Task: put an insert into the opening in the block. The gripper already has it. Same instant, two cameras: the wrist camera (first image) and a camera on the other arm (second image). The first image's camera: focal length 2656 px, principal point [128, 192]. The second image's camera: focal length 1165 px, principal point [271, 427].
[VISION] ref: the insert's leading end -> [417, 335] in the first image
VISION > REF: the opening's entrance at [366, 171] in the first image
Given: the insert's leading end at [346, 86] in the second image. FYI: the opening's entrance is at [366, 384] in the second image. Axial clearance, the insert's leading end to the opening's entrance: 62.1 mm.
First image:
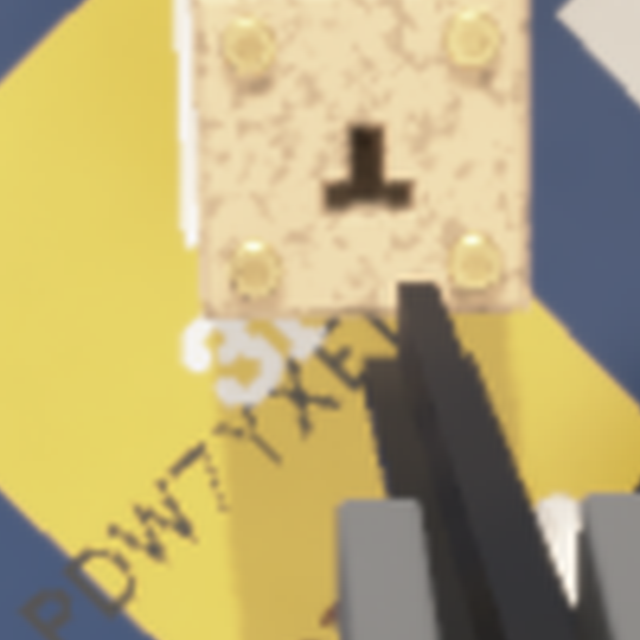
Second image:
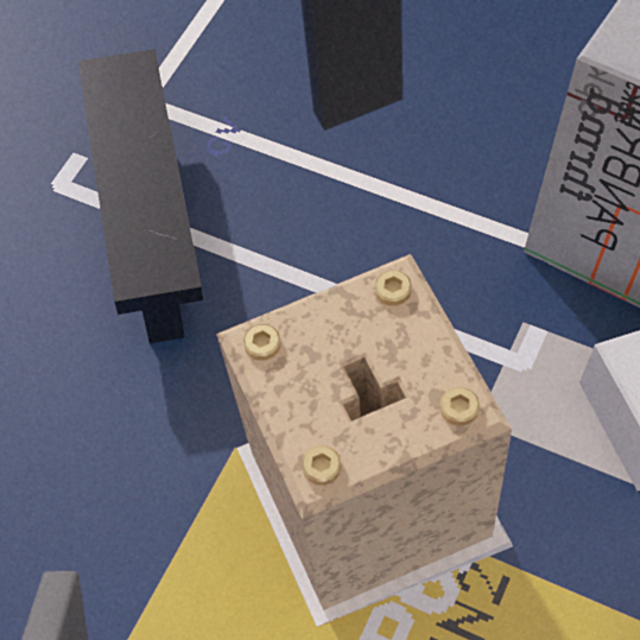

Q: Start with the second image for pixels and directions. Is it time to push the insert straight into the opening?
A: Yes. It's lined up and straight, so guide it straight in.
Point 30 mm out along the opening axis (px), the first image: [387, 238]
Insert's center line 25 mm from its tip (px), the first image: [447, 428]
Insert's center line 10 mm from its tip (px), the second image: [340, 7]
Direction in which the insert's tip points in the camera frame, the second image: [0.11, 0.44, 0.89]
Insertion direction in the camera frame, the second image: [0.11, 0.43, 0.89]
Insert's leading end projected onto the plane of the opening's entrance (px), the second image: [367, 384]
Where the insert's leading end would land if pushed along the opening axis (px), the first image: [367, 172]
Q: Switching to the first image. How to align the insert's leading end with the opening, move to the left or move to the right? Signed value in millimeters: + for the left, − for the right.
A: 0
